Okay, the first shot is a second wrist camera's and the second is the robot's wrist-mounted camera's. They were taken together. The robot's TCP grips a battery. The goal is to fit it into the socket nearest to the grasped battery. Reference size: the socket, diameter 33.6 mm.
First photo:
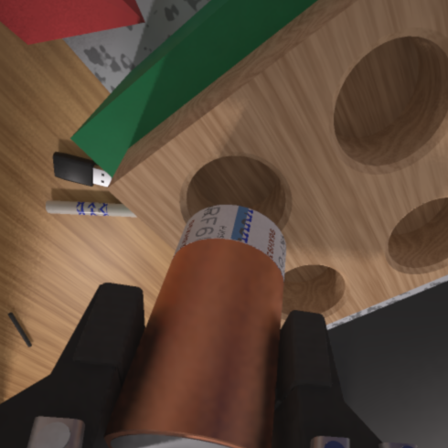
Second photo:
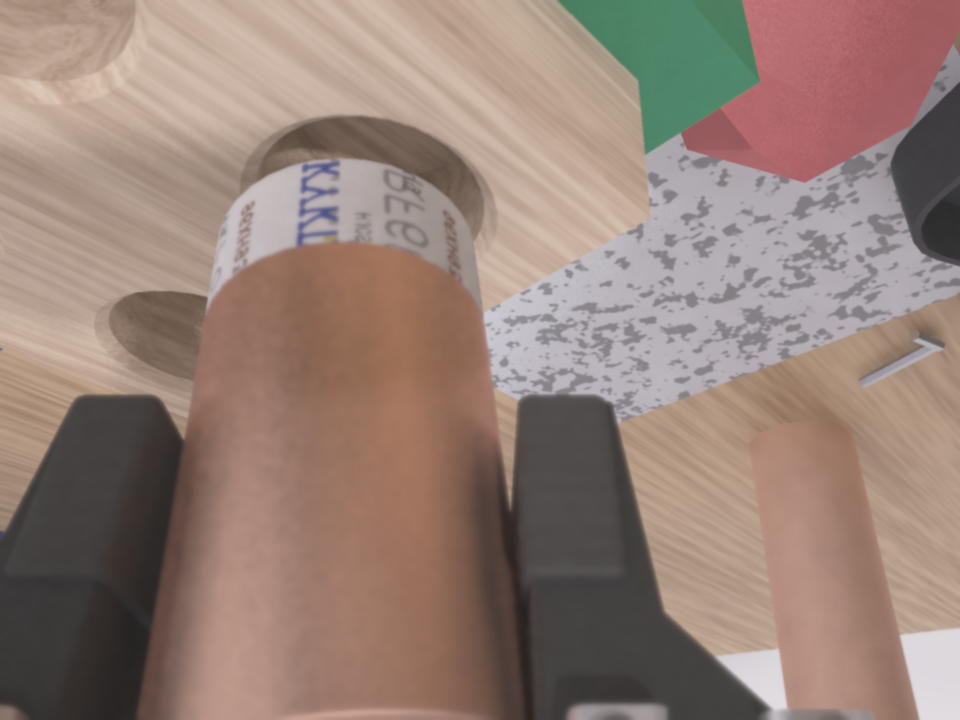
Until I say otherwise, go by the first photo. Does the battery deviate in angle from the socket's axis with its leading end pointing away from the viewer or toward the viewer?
toward
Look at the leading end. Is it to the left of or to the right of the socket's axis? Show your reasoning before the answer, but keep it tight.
Leading end at [234, 246], socket at [236, 207]
Gap along the axis ≈ 13.6 mm
Pushed straight in, it lands at [234, 222]
Its miss has a component of 2.5 px to the left
Scale that way ≈ 2.93 px/mm
Offset = 2.5 / 2.93 = 0.9 mm
Final answer: left
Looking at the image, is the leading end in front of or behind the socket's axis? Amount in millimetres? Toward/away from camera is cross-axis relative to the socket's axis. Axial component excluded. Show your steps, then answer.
The first photo: leading end at [234, 246], socket at [236, 207]
The second photo: leading end at [349, 261], socket at [370, 216]
Let g be the gap along the axis, d the offset away from the first photo's camera, and s the offset to the right in the first photo
s ≈ -0.9 mm
In the first photo it looks 12.3 mm out along the axis: 0.52 g + 0.85 d + 0.01 s = 12.3
In the second photo it looks 6.3 mm out along the axis: 0.75 g - 0.6 d + 0.27 s = 6.3
Solving: g = 13.6 mm, d = 6.1 mm
Final answer: 6.1 mm behind
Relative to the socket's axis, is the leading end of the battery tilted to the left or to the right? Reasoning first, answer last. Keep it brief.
Leading end at [234, 246]
50 mm back along its center line: [199, 402]
If it were straight, that would be at [236, 394]
The difference has a component of 38.4 px to the left
At about 4.68 px/mm, that's 38.4 / 4.68 = 8.2 mm
Its tail end leans asin(8.2 / 50) = 9° that way, so its leading end points to the right
Final answer: right
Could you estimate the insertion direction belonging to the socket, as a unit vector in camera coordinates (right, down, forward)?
[-0.07, -0.70, 0.71]
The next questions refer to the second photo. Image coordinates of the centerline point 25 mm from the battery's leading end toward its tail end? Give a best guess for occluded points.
[347, 416]
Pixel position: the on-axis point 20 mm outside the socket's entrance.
[352, 328]
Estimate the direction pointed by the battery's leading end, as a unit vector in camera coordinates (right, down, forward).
[-0.10, -0.77, 0.63]
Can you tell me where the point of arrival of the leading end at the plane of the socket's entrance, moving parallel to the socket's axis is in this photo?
[362, 186]
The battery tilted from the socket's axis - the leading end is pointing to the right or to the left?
left
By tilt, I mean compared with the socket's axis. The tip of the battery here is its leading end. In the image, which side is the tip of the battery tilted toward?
Left
